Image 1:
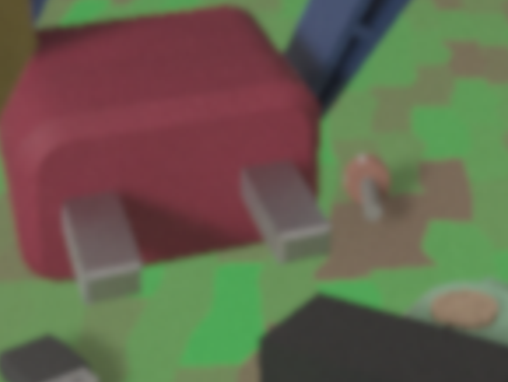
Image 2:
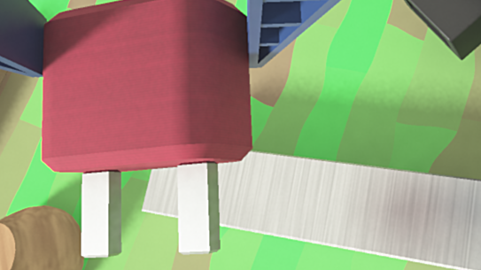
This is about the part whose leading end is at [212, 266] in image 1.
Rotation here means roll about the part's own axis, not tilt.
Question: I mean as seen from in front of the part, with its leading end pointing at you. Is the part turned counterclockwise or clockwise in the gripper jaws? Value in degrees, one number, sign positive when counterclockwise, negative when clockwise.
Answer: 27
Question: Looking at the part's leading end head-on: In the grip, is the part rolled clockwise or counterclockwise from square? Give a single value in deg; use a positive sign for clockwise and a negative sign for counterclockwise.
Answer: -27
